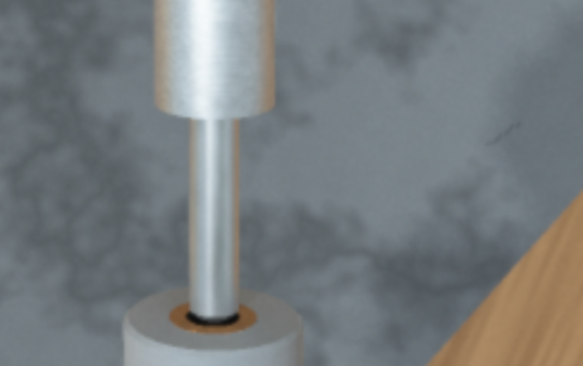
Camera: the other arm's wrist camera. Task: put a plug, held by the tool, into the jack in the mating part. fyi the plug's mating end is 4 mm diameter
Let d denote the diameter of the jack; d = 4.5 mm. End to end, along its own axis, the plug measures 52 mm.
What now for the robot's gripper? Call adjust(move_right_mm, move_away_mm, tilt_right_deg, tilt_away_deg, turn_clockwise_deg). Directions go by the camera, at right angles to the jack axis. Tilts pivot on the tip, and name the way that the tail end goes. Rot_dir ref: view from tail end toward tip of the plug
adjust(-0.1, 0.0, 0, 0, 0)
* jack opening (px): (212, 317)
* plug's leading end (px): (213, 315)
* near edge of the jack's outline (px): (212, 327)
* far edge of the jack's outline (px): (212, 306)
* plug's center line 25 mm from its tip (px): (214, 17)
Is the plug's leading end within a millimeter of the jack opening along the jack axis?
yes
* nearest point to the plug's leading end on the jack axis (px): (212, 315)
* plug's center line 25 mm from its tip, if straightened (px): (213, 17)
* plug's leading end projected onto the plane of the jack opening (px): (213, 316)
